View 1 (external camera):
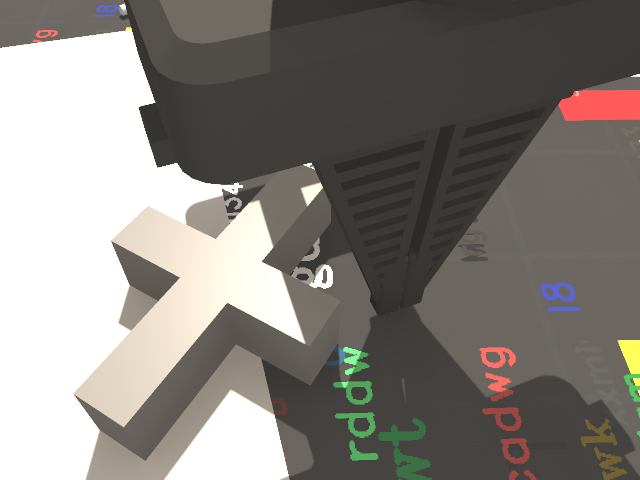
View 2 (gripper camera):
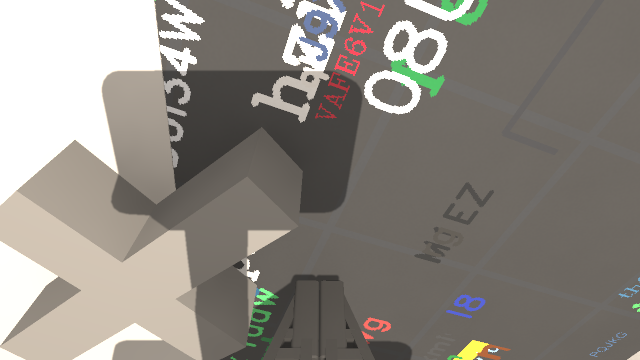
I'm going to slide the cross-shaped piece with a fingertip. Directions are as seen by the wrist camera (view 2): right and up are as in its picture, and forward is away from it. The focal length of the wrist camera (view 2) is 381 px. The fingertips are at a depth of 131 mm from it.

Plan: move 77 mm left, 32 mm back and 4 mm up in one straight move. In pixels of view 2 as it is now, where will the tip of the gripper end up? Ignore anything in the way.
(23, 306)

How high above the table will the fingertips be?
29 mm

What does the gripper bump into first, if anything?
The cross-shaped piece

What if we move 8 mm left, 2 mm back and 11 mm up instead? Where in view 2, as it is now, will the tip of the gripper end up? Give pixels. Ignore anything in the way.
(297, 257)

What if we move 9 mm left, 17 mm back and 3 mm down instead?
(290, 312)

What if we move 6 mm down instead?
(319, 305)

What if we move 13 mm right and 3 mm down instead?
(357, 294)

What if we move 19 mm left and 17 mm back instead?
(254, 302)
